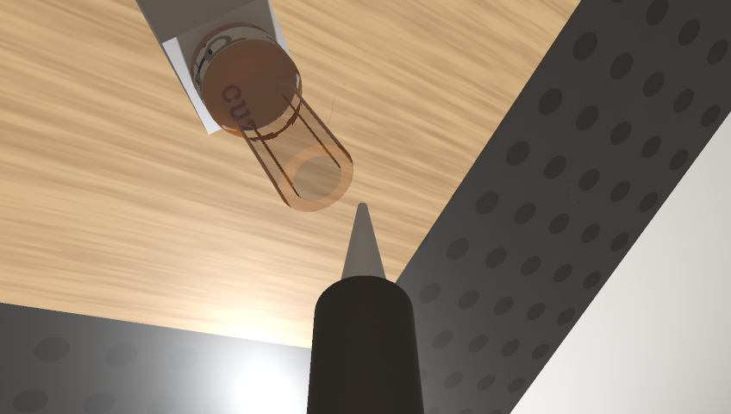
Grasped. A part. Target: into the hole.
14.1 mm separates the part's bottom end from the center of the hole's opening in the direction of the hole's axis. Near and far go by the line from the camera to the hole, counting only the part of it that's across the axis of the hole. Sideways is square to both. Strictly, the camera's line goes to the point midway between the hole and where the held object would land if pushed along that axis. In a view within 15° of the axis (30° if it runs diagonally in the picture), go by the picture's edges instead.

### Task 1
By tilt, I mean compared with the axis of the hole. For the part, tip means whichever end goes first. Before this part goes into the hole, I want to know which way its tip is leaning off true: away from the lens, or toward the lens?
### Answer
Away from the lens
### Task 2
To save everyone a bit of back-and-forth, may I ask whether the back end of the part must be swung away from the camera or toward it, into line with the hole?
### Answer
Away
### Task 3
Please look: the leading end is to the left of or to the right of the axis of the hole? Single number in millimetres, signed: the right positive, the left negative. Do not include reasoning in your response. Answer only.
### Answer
+4
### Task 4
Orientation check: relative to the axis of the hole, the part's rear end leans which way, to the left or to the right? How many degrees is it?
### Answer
18.9° left
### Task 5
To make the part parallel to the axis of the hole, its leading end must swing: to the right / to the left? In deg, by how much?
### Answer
18.9° left
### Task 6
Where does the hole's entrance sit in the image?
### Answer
[317, 178]
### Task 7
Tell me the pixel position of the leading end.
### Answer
[362, 206]
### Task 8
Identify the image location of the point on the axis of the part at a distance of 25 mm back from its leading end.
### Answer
[363, 279]
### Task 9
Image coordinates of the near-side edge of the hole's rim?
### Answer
[304, 161]
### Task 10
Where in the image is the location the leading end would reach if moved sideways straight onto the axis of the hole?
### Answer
[341, 212]
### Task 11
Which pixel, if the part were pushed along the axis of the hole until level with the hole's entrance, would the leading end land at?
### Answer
[336, 173]
